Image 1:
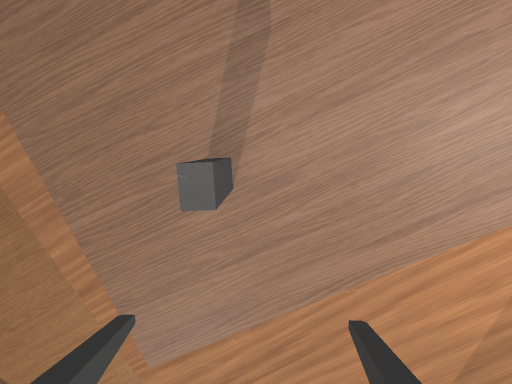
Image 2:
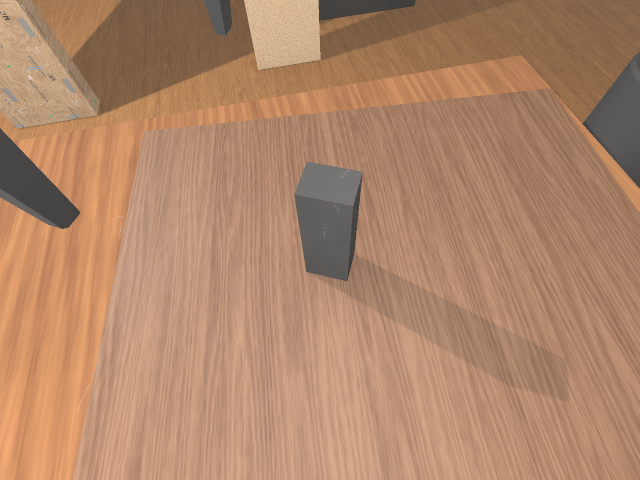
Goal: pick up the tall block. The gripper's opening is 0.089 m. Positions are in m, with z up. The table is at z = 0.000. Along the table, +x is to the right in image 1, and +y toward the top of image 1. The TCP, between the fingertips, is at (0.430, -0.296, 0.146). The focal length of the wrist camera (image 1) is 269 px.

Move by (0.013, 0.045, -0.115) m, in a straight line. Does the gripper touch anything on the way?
Yes.

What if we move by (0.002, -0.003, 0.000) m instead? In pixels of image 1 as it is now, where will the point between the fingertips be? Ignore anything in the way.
(245, 328)

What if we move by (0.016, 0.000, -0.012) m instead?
(277, 305)

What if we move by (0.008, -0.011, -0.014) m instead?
(259, 324)
